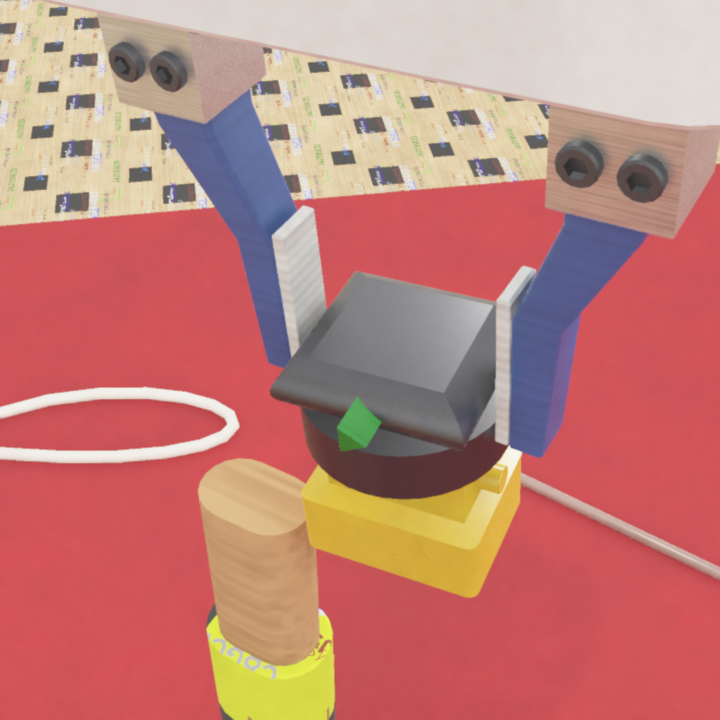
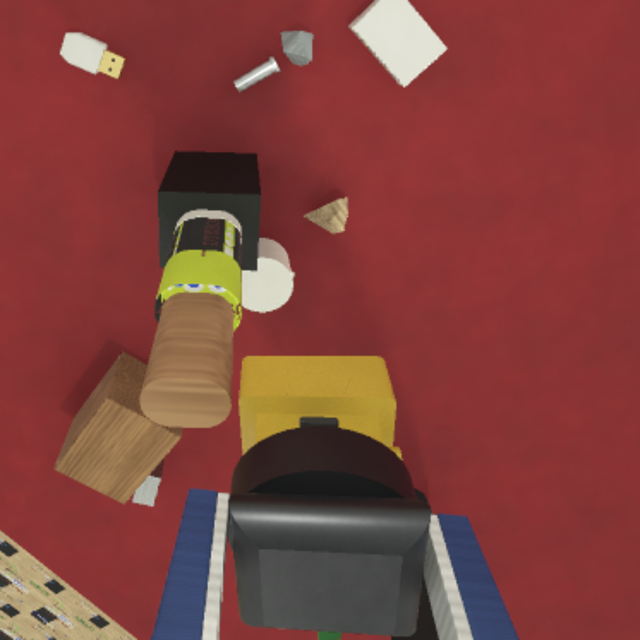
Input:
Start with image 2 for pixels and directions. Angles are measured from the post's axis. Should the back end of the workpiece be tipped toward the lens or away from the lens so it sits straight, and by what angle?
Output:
Toward the lens, 3°

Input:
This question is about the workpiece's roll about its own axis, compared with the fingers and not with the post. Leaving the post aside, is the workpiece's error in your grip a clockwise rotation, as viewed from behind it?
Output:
No

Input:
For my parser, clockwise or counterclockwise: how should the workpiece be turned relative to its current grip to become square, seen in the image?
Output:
clockwise

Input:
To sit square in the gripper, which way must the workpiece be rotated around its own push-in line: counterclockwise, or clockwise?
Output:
It must be rotated clockwise, by 5 degrees.

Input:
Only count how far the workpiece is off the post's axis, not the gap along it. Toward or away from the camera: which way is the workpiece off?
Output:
Toward the camera

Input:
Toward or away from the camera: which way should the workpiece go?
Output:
Away from the camera

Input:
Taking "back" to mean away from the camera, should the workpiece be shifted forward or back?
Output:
back

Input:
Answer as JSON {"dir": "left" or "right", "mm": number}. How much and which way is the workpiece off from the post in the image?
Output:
{"dir": "right", "mm": 34.0}

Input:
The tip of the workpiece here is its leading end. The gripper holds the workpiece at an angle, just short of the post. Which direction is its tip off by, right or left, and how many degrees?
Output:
Right, 3 degrees

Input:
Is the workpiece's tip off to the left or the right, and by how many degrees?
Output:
The right, 3°

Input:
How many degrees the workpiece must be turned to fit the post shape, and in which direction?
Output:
5° clockwise
